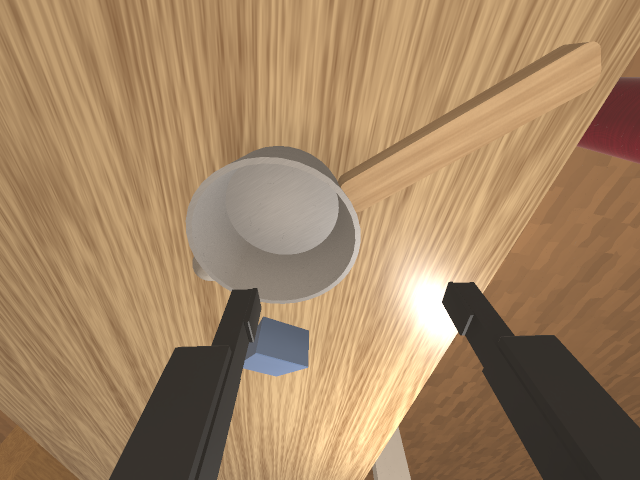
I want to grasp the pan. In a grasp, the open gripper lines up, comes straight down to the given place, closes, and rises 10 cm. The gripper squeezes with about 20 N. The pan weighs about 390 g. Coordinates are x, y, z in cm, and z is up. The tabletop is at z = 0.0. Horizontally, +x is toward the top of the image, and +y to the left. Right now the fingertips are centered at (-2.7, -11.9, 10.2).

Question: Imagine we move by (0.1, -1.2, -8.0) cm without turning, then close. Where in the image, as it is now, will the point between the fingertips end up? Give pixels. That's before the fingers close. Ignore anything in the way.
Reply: (355, 216)

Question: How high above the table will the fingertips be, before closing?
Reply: 2.1 cm

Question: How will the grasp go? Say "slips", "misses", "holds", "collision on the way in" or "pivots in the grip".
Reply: holds

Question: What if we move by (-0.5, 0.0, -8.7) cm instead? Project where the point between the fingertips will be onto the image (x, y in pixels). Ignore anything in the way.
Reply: (338, 219)

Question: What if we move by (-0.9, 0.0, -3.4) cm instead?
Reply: (344, 266)

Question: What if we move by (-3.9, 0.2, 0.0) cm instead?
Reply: (343, 343)

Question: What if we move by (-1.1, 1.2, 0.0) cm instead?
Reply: (328, 310)

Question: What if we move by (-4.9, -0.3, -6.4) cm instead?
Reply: (342, 281)

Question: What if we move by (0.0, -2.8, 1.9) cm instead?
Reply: (422, 325)

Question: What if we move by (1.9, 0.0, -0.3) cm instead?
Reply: (354, 261)
